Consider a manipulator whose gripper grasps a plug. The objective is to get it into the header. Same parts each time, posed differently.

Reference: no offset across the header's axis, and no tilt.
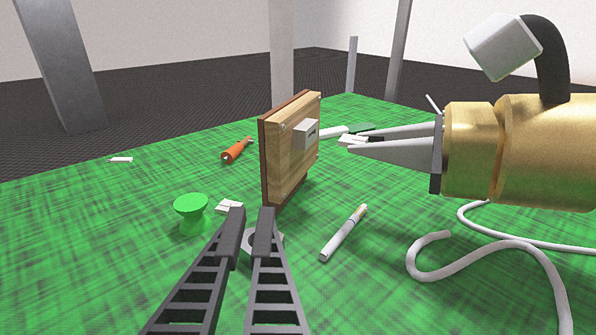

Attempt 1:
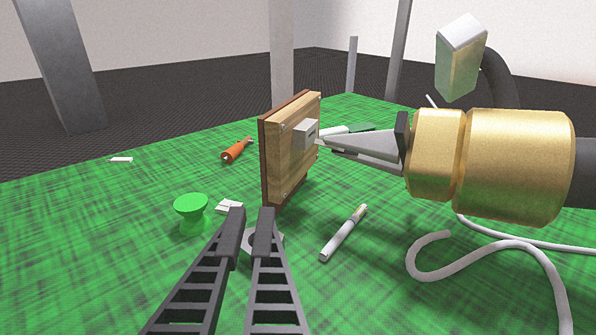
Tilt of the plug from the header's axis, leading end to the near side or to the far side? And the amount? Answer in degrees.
far side, 8 degrees
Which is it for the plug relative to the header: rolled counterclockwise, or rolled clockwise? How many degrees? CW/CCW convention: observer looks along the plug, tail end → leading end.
clockwise, 30 degrees
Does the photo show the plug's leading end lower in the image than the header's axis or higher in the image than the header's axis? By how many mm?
lower, 6 mm
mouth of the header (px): [312, 134]
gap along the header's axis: 6 mm

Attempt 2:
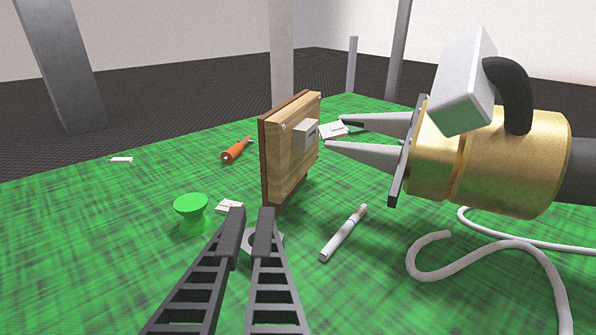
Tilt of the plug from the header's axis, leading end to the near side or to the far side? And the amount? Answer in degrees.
near side, 26 degrees
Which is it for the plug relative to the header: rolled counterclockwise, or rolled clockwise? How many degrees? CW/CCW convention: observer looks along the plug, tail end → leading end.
counterclockwise, 22 degrees
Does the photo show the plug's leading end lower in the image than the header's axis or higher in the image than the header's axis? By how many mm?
higher, 2 mm
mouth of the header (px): [312, 134]
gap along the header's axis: 7 mm

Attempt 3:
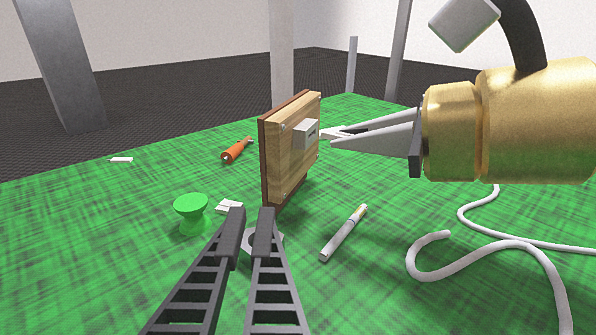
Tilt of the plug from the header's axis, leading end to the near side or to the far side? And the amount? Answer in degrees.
far side, 8 degrees
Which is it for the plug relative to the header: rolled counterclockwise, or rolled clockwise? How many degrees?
clockwise, 11 degrees
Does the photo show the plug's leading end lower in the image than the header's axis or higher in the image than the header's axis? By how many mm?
higher, 3 mm
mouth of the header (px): [312, 134]
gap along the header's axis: 13 mm

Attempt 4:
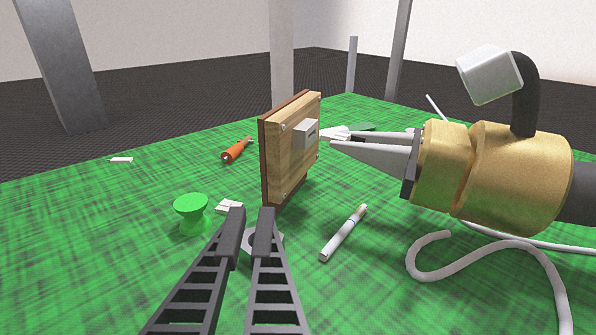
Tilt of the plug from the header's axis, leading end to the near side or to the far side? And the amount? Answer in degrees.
far side, 1 degree
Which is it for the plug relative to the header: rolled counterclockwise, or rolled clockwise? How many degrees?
clockwise, 3 degrees
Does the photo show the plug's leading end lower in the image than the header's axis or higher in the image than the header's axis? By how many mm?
higher, 2 mm
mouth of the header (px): [312, 134]
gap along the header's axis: 10 mm

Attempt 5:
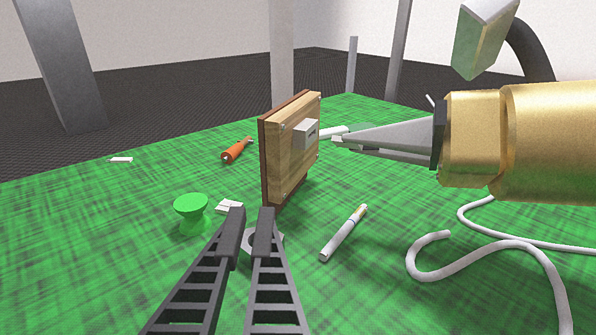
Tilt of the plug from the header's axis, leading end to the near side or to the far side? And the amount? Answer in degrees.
far side, 4 degrees
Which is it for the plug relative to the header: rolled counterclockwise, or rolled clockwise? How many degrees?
clockwise, 39 degrees
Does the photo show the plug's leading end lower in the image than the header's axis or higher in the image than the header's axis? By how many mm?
lower, 2 mm
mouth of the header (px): [312, 134]
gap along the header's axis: 24 mm

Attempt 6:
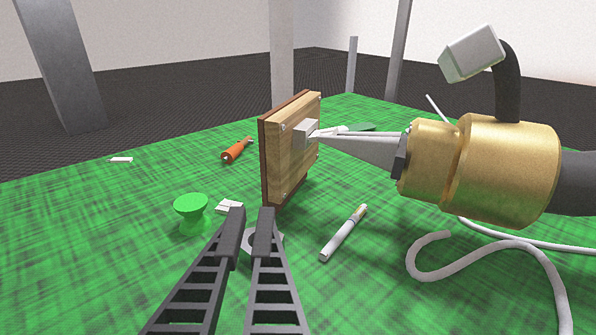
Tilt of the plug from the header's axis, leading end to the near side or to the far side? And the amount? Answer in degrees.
far side, 7 degrees
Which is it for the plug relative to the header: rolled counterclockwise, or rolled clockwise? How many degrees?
counterclockwise, 1 degree
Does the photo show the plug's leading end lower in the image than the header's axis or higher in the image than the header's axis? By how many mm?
lower, 2 mm
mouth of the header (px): [312, 134]
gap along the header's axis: 1 mm
